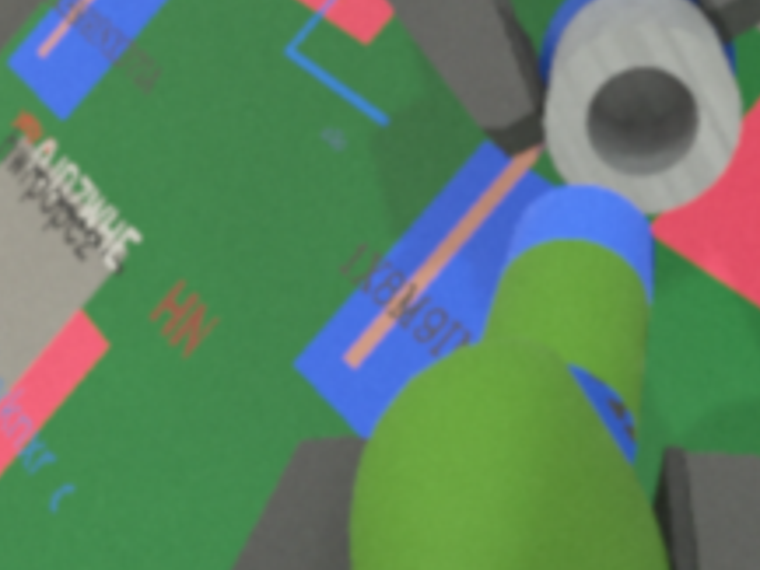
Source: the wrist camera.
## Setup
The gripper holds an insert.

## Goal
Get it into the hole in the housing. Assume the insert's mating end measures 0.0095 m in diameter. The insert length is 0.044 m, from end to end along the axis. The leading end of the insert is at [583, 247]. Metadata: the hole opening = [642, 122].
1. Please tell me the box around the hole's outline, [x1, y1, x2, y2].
[586, 66, 699, 176]
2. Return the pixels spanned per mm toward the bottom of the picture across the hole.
11.2
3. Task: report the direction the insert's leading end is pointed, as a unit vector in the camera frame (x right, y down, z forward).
[0.20, -0.51, 0.84]
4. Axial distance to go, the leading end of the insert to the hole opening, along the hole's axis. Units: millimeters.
Hard to tell from nearly end-on: roughly 23 to 36 mm. A look from the side would settle it.
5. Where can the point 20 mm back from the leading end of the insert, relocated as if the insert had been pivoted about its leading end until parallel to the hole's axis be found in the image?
[578, 377]
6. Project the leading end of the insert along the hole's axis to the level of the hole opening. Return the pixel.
[588, 129]
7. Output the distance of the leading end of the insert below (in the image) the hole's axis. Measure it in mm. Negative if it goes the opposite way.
+0.8
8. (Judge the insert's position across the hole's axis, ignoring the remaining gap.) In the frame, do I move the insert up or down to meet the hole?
up
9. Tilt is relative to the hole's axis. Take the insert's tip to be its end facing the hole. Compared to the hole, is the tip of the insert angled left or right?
Right.
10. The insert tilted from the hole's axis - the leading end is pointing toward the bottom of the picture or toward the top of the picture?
up
